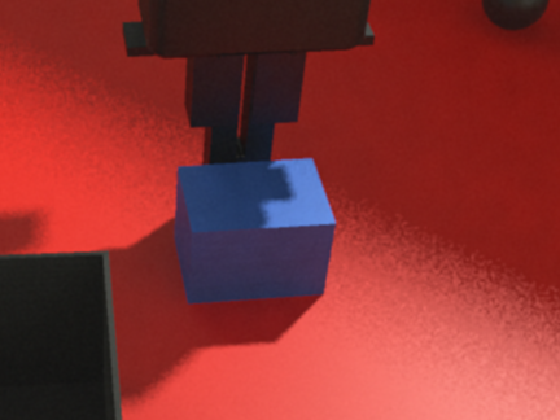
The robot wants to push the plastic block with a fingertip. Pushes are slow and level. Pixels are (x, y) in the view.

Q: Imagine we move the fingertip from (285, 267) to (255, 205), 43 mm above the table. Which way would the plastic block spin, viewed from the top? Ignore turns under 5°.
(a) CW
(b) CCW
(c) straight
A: c
